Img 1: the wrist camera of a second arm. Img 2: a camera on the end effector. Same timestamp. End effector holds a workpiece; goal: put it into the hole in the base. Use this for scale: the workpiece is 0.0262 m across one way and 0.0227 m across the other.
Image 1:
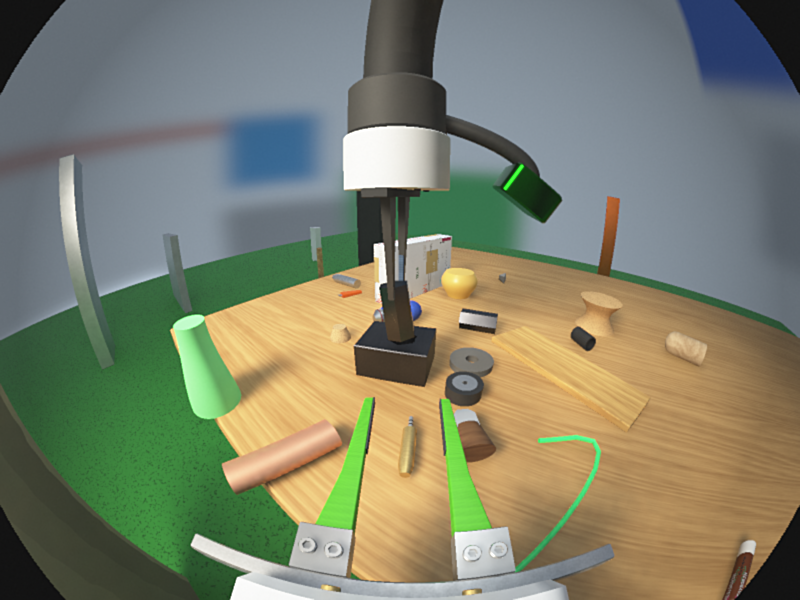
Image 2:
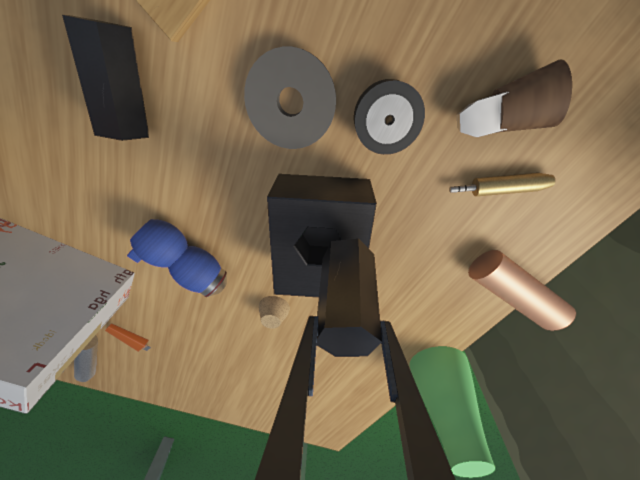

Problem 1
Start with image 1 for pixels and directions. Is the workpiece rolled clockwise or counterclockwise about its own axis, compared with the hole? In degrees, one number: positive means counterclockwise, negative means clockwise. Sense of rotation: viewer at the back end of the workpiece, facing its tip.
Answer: 14
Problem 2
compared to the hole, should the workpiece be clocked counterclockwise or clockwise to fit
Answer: clockwise
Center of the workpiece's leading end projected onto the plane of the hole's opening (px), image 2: (347, 244)
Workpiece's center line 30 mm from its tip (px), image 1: (396, 302)
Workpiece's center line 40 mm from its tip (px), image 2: (347, 328)
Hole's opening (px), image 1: (402, 337)
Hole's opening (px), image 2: (320, 247)
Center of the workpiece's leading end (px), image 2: (348, 256)
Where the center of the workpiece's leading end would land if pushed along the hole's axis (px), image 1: (401, 345)
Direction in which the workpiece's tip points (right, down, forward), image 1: [0.14, 0.94, 0.30]
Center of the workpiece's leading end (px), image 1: (401, 335)
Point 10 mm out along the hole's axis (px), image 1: (402, 327)
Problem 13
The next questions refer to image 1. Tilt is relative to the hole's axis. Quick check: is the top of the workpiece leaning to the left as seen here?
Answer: Yes.
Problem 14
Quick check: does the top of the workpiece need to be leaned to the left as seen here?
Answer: No.
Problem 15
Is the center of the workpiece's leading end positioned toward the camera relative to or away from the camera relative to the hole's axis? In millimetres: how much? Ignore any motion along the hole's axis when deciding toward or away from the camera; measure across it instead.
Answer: Toward, 14.6 mm
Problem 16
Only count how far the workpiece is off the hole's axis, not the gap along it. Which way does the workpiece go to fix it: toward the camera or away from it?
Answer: Away from the camera, 14.6 mm.
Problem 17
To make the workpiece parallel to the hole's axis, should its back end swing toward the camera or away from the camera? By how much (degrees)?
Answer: Toward, 4°
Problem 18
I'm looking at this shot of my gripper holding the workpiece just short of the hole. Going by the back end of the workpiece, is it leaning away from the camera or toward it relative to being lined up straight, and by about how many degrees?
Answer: Away from the camera, 4°
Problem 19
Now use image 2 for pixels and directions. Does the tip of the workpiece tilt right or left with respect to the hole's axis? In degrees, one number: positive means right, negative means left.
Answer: 2
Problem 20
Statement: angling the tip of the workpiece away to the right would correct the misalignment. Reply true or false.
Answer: false
